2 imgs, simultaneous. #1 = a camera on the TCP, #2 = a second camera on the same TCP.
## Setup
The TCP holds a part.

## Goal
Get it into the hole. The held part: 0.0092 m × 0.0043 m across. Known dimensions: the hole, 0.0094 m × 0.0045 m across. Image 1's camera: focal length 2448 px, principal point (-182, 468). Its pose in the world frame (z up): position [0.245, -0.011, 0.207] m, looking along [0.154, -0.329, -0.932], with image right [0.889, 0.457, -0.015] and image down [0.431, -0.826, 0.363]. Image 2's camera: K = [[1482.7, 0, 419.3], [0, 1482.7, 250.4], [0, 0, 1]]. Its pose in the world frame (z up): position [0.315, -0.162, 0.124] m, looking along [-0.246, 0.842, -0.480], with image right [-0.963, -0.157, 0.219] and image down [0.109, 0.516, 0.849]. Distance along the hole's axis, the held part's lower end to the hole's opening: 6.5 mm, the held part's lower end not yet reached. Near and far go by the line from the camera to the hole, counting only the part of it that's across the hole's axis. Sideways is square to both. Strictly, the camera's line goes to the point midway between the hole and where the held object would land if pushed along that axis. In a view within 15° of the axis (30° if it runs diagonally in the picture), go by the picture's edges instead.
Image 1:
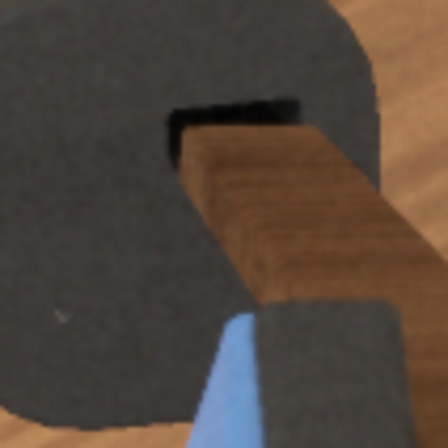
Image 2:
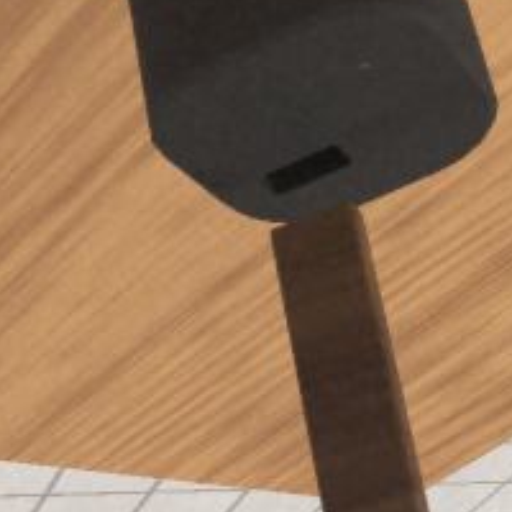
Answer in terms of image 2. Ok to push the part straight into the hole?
No. Twist the part 5° anticlockwise, as seen from its back end. Then guide it straight in.
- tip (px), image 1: (249, 157)
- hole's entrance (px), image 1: (235, 135)
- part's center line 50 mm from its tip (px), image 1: (429, 381)
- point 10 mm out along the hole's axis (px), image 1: (257, 170)
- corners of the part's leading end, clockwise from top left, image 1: (181, 127), (320, 124), (317, 187), (179, 190)
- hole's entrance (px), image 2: (305, 171)
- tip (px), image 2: (316, 224)
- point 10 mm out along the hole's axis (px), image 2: (323, 252)
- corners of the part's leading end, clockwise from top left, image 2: (267, 230), (350, 200), (365, 217), (283, 246)
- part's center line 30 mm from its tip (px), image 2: (373, 501)
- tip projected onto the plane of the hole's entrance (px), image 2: (304, 171)
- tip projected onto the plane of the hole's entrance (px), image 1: (235, 134)
